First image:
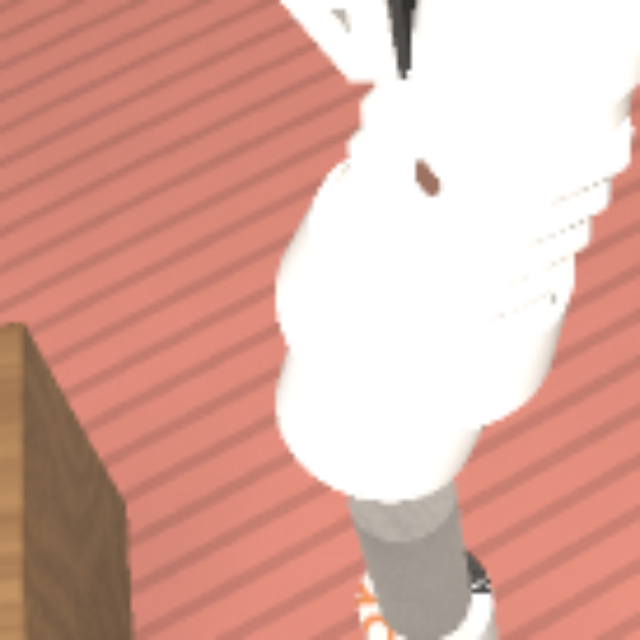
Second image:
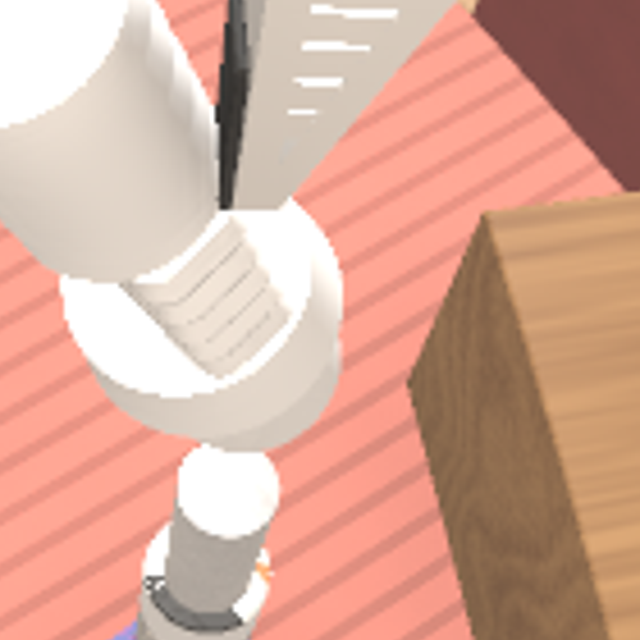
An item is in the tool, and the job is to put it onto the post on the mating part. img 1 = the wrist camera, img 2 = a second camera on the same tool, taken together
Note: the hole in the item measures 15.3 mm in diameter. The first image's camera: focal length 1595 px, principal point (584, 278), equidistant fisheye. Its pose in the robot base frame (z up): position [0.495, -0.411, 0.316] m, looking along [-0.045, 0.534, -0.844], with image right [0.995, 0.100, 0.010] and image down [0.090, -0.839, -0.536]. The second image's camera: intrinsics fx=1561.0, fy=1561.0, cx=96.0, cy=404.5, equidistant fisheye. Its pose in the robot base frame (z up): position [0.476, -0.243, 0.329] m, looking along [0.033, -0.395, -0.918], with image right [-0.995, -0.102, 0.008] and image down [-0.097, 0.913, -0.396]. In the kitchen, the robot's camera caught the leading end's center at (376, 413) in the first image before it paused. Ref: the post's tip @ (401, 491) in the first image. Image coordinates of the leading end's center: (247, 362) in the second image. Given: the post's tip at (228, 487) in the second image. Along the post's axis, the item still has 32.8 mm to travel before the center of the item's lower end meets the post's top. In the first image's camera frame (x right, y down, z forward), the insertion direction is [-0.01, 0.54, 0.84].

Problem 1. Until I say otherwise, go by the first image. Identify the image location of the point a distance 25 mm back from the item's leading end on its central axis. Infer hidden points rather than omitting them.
(426, 286)

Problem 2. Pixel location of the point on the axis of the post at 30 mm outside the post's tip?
(378, 387)

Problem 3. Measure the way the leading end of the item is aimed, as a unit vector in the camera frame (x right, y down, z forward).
[-0.32, 0.60, 0.74]

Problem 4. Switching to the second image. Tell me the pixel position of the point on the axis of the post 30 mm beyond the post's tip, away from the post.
(249, 406)

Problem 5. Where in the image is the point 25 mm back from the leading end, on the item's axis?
(201, 295)

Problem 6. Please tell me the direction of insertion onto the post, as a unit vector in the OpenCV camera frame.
[-0.01, 0.40, 0.92]

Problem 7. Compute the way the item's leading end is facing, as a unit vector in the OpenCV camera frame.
[0.30, 0.27, 0.91]

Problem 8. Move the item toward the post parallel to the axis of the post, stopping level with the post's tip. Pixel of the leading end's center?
(226, 456)

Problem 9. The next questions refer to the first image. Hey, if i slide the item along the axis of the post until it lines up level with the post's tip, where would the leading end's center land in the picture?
(401, 524)

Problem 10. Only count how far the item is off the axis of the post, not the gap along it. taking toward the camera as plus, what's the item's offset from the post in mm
+4.8 mm

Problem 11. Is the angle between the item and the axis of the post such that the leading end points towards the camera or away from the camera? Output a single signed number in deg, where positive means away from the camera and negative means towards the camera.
-2

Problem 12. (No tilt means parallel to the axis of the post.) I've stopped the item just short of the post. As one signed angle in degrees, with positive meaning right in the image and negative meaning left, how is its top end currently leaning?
19°

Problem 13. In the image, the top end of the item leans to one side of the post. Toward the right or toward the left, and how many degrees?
Toward the right, 19°

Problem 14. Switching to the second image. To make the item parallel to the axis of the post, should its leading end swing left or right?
left

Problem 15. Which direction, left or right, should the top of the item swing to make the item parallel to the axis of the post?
right
